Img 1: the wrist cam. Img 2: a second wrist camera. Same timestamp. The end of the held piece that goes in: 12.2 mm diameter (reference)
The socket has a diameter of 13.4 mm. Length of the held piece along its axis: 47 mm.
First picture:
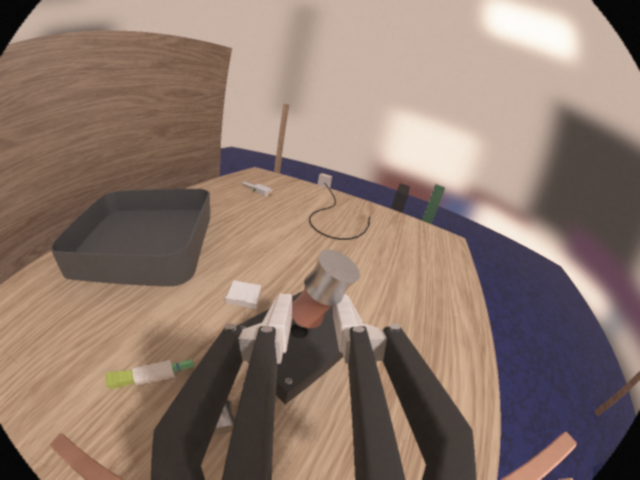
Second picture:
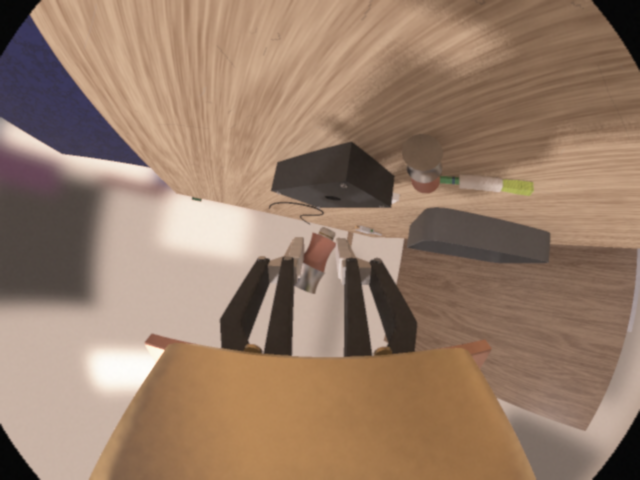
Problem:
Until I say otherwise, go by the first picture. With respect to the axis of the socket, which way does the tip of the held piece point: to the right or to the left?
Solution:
Left

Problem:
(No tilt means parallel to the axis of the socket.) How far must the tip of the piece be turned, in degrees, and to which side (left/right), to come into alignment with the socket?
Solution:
15 degrees, right

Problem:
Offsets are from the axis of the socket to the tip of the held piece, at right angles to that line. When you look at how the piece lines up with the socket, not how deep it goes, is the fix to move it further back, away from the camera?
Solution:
Yes

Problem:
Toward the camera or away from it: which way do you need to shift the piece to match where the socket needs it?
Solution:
Away
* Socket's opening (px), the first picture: (299,330)
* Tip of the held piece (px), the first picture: (301,319)
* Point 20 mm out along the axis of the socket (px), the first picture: (302,313)
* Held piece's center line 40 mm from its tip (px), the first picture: (333,274)
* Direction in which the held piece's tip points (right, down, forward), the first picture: [-0.42, 0.76, 0.49]
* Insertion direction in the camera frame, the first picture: [-0.17, 0.84, 0.52]
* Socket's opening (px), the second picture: (332,198)
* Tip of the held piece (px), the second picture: (328,229)
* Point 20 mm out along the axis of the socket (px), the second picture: (328,222)
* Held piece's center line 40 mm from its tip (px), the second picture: (305,278)
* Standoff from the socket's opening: 27 mm
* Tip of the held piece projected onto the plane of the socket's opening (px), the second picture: (334,195)
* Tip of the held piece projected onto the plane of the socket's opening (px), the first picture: (297,342)
